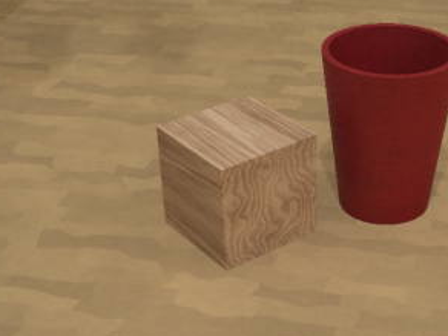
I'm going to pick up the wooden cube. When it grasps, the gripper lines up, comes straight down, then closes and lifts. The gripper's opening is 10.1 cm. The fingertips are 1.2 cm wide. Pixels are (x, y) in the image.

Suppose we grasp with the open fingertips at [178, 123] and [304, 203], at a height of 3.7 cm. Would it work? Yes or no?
Yes
